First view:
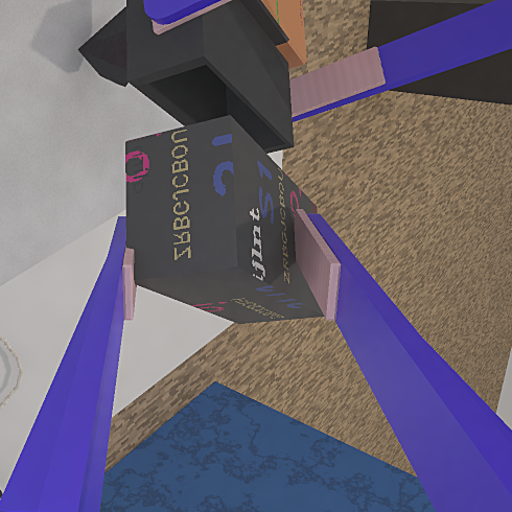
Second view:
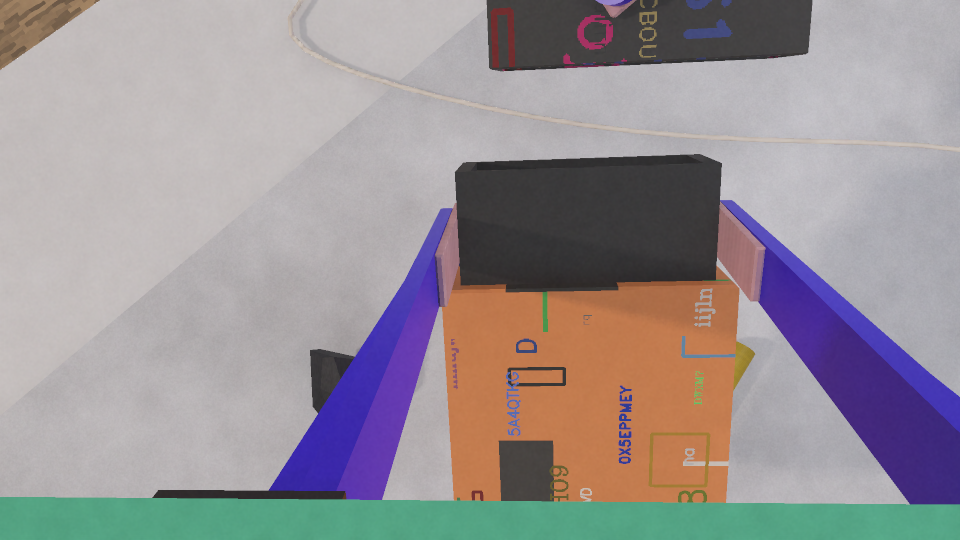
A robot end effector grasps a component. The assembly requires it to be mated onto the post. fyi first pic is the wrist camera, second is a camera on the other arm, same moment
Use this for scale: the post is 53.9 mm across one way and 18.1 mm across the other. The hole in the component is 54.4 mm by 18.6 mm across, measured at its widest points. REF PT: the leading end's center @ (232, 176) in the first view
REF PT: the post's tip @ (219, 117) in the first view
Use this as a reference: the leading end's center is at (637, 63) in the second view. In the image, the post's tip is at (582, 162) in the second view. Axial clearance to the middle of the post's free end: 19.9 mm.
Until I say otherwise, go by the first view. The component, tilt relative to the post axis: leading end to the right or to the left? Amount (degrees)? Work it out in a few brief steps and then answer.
Leading end at (232, 176)
20 mm back along its center line: (237, 267)
If it were straight, that would be at (237, 267)
The difference has a component of 0.0 px to the left
At about 4.88 px/mm, that's 0.0 / 4.88 = 0.0 mm
Its tail end leans asin(0.0 / 20) = 0° that way
Final answer: 0 degrees
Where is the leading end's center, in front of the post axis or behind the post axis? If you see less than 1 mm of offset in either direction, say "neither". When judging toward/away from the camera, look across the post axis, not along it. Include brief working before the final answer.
The first view: leading end at (232, 176), post at (219, 117)
The second view: leading end at (637, 63), post at (582, 162)
Let g be the gap along the axis, d the offset away from the first view's camera, and s the offset to the right in the first view
s ≈ 2.5 mm
In the first view it looks 12.6 mm out along the axis: 0.9 g + 0.43 d = 12.6
In the second view it looks 10.8 mm across the axis (right is positive): -0.95 d - 0.33 s = 10.8
Solving: g = 19.8 mm, d = -12.2 mm
Final answer: In front
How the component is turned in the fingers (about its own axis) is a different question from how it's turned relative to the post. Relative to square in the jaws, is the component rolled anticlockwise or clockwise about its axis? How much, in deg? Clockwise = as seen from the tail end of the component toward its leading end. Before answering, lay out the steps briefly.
Across its leading end, its midline runs from (188, 186) to (280, 167)
Square in the fingers, that would run from (183, 178) to (282, 175)
So it's rolled about 26° anticlockwise
Final answer: 26 degrees anticlockwise
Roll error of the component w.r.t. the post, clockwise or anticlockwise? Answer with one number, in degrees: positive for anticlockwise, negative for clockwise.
-3
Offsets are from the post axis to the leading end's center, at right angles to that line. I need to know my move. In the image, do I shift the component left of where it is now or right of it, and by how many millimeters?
Left of it, 2.5 mm
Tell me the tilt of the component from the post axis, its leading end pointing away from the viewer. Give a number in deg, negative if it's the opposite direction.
0
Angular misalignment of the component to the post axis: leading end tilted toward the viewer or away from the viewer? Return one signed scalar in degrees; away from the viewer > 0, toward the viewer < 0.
0
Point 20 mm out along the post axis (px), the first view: (222, 197)
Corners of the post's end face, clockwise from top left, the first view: (127, 81), (203, 56), (294, 147), (230, 162)
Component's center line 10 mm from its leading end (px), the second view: (638, 9)
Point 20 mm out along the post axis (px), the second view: (582, 66)
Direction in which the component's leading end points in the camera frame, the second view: [0.04, 0.96, 0.27]
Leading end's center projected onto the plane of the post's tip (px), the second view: (635, 164)
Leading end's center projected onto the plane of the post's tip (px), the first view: (229, 92)
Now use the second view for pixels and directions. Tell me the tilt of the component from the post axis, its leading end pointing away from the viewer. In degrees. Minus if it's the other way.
0
